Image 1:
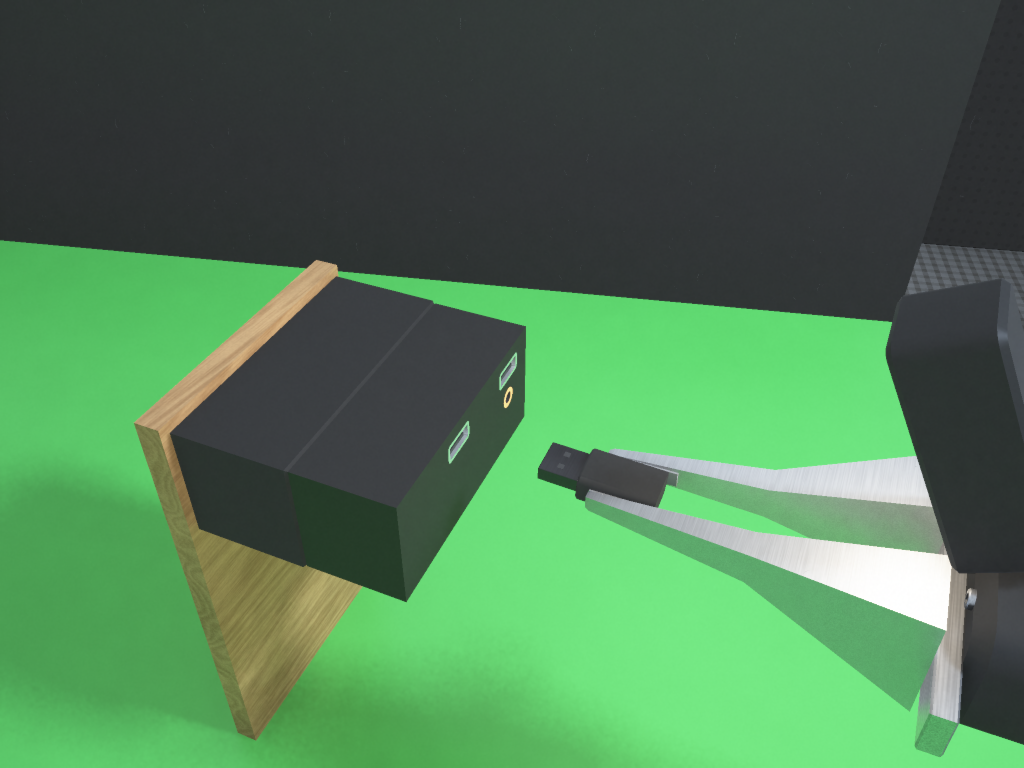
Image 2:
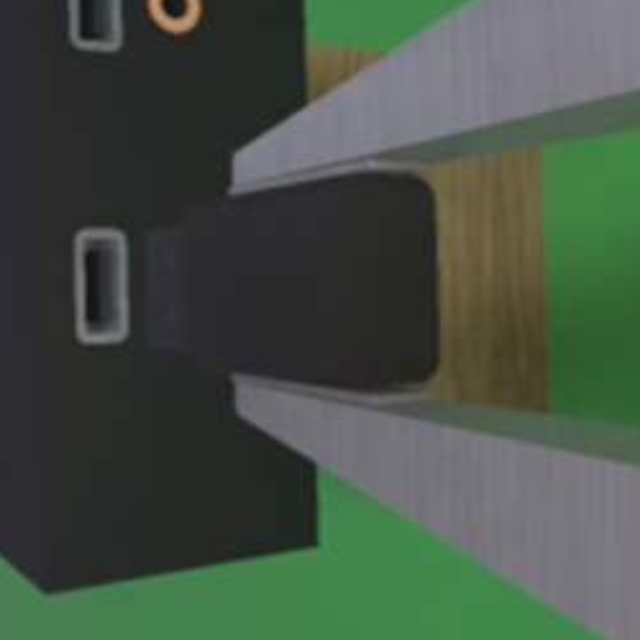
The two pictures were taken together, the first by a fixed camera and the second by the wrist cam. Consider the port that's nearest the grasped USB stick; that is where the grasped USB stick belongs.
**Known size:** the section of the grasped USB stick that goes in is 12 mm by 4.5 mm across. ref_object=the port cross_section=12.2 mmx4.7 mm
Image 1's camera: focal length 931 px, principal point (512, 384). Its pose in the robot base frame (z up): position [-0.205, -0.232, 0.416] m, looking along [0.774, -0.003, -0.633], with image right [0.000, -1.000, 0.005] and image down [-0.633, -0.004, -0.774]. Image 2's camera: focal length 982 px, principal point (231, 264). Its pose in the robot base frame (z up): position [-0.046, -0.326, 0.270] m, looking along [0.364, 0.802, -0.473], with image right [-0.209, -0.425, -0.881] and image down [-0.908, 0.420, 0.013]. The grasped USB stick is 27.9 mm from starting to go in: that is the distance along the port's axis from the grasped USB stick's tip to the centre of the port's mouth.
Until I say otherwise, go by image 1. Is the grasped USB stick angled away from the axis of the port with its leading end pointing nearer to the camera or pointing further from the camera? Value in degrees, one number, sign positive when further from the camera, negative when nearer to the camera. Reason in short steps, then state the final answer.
If it were straight, the grasped USB stick would be seen about 76° from end-on
It's seen about 78° from end-on
Its rear end leans 78 - 76 = 2° further from the camera, so its leading end points nearer to the camera
So: -2
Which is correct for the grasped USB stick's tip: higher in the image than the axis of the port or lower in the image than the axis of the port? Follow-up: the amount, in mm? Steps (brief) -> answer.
Leading end at (544, 459), port at (458, 442)
Gap along the axis ≈ 27.9 mm
Pushed straight in, it lands at (457, 433)
Its miss has a component of 7.5 px toward the top of the picture
Scale that way ≈ 3.34 px/mm
Offset = 7.5 / 3.34 = 2.2 mm
So: higher, 2.2 mm
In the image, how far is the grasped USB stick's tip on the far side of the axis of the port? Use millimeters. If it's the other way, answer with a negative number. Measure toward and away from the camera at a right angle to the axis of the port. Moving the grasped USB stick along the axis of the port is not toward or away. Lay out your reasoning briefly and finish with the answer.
Image 1: leading end at (544, 459), port at (458, 442)
Image 2: leading end at (165, 288), port at (101, 286)
Let g be the gap along the axis, d the offset away from image 1's camera, and s the offset downward in image 1
s ≈ -2.2 mm
In image 1 it looks 25.3 mm out along the axis: 0.94 g + 0.34 d = 25.3
In image 2 it looks 0.4 mm across the axis (down is positive): -0.7 d + 0.72 s = 0.4
Solving: g = 27.9 mm, d = -2.8 mm
So: -2.8
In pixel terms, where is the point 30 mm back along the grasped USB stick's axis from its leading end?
(644, 492)
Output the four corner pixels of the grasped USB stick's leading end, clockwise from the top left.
(552, 441), (551, 452), (536, 478), (538, 467)
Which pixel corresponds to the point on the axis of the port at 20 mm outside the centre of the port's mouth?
(520, 460)
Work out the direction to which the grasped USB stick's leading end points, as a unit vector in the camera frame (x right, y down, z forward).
[-0.92, -0.29, 0.26]
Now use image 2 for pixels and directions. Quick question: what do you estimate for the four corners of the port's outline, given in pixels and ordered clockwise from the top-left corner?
(82, 238), (117, 238), (120, 333), (85, 334)
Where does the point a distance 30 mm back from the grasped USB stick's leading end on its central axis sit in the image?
(350, 281)
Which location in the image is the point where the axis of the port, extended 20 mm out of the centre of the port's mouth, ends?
(166, 284)
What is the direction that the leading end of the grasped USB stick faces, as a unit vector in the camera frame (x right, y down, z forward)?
[-0.52, 0.04, 0.86]
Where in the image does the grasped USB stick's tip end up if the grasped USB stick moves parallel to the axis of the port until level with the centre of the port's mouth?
(74, 290)
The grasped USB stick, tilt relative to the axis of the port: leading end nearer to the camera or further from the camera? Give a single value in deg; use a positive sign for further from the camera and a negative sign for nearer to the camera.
-3
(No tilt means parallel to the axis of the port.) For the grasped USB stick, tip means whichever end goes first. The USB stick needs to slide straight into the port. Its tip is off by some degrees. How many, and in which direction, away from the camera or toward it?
3 degrees, toward the camera.
